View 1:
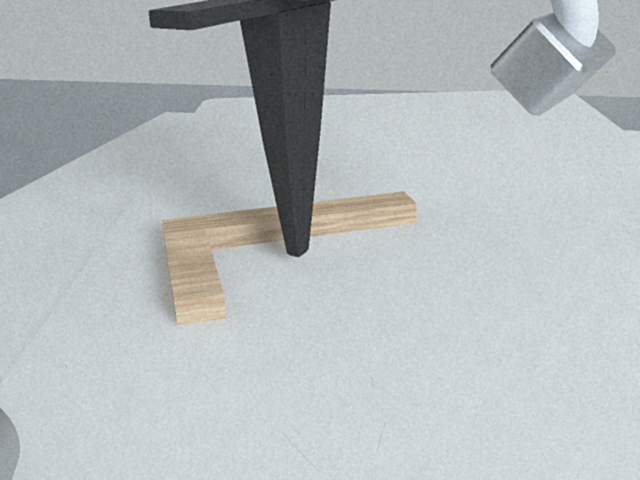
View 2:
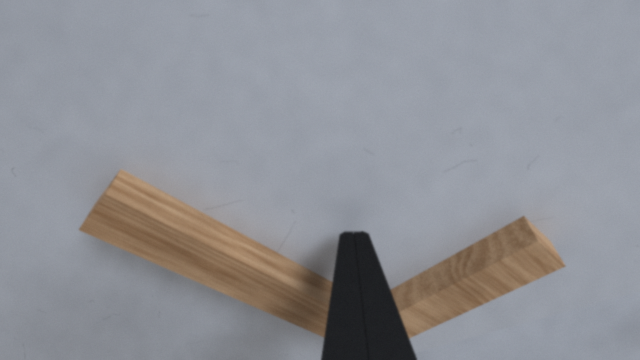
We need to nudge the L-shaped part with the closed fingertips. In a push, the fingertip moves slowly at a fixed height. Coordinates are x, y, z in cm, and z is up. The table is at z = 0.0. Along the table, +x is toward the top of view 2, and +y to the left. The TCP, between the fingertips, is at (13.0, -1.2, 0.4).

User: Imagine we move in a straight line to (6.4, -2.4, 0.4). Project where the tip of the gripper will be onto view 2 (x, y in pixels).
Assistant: (371, 335)

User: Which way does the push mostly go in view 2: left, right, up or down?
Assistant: down

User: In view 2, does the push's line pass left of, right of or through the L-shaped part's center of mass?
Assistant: Right of it

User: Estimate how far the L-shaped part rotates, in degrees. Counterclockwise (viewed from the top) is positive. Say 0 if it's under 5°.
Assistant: -13

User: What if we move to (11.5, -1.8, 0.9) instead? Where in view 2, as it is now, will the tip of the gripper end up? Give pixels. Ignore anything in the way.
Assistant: (368, 276)
